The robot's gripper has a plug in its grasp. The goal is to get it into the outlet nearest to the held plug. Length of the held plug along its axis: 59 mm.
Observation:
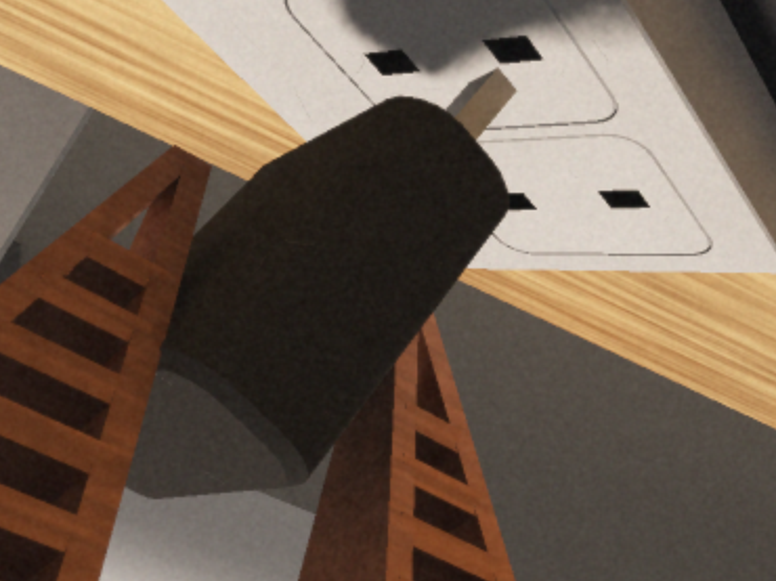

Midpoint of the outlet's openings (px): (450, 56)
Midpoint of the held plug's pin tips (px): (447, 107)
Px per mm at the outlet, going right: 7.0
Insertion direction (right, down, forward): [0.28, -0.82, 0.50]
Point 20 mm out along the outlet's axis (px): (401, 169)
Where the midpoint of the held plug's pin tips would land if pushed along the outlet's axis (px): (469, 54)
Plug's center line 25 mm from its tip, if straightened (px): (382, 261)

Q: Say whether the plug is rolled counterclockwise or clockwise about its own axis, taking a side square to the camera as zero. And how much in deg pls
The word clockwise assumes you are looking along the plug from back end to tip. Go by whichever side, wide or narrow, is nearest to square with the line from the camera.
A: 14 degrees clockwise

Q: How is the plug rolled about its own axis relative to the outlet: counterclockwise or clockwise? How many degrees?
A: 20 degrees counterclockwise

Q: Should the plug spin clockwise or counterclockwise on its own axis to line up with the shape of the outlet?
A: Clockwise

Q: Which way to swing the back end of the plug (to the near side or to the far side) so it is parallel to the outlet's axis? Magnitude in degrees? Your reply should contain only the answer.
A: 7 degrees to the far side

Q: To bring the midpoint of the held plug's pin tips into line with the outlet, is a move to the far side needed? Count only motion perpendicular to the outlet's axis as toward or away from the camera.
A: Yes

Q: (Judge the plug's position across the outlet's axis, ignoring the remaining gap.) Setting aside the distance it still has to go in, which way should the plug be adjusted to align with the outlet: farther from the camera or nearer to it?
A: Farther

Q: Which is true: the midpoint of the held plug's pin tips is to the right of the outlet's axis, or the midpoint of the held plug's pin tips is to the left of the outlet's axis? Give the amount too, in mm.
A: 2.5 mm right

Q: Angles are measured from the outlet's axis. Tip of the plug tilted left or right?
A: Right

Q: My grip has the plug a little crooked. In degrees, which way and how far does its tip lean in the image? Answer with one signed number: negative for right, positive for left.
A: -14°
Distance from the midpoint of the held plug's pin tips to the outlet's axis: 3.5 mm
